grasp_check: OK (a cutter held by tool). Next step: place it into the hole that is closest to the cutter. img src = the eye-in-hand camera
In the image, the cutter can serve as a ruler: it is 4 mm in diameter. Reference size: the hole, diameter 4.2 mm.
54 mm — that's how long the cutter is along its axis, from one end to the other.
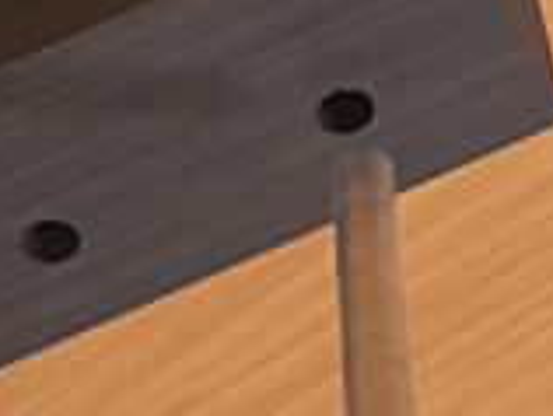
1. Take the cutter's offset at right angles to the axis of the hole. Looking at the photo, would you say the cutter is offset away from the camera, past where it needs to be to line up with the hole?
No
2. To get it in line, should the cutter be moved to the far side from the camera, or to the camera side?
To the far side from the camera, 1.5 mm.
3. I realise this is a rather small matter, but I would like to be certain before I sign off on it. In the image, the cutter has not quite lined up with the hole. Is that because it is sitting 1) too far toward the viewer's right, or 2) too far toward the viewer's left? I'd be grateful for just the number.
1
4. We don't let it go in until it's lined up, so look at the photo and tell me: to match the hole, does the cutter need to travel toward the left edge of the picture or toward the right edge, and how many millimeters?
Toward the left edge, 0.9 mm
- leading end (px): (361, 165)
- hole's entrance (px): (345, 111)
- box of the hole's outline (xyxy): [315, 88, 375, 134]
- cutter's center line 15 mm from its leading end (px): (378, 376)
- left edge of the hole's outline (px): (315, 114)
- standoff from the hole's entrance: 6.5 mm
